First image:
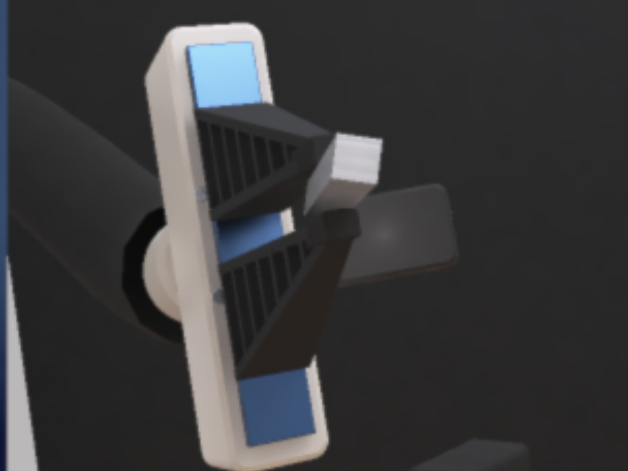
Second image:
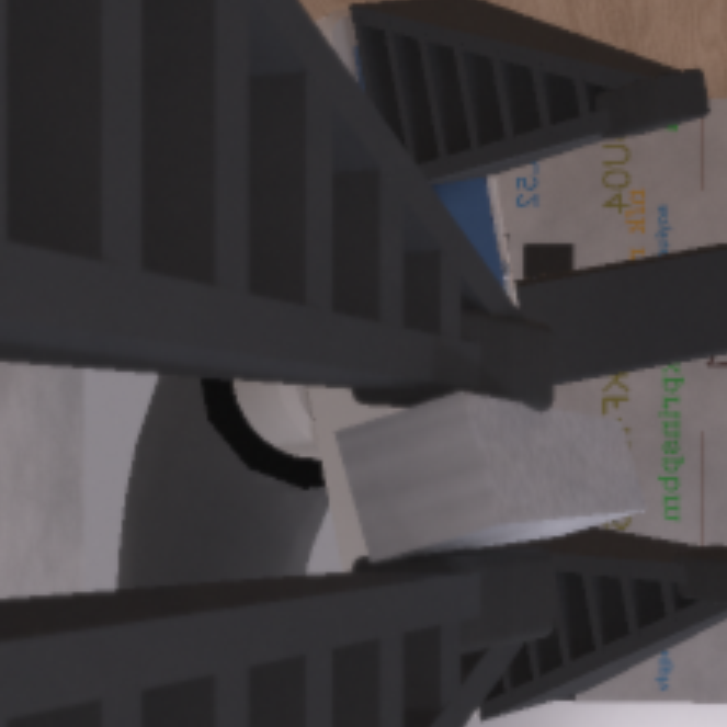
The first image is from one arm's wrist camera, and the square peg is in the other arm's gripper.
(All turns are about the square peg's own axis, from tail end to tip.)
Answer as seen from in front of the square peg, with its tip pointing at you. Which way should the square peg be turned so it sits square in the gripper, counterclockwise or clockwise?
Counterclockwise

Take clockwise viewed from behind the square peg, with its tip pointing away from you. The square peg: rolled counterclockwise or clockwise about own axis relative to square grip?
Counterclockwise
